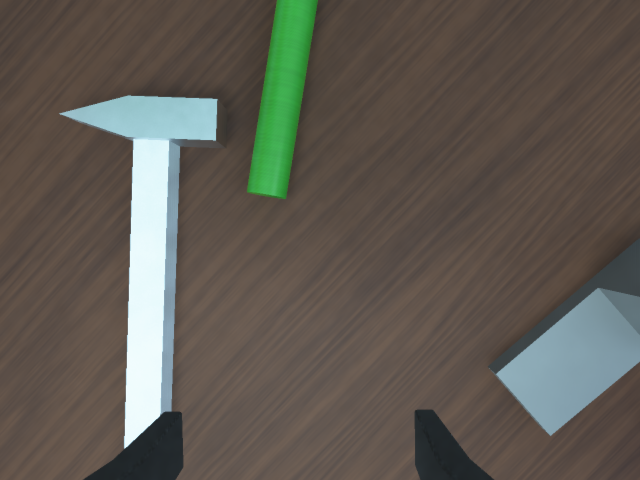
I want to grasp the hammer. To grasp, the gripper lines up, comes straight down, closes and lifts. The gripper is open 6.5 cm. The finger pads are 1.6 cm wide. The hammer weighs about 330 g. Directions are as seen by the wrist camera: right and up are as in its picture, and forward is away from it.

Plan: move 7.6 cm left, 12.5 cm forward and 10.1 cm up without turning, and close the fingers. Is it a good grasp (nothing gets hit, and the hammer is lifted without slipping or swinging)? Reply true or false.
true

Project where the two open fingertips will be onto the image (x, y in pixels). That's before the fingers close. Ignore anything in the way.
[126, 165] and [235, 162]

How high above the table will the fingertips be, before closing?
1.3 cm

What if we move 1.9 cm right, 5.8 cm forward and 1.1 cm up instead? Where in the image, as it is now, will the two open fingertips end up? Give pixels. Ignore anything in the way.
[273, 347] and [427, 345]

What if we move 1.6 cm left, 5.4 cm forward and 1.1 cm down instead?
[188, 402] and [345, 401]

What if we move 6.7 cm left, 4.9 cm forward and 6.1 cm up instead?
[57, 228] and [217, 224]

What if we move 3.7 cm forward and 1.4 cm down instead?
[216, 428] and [391, 427]
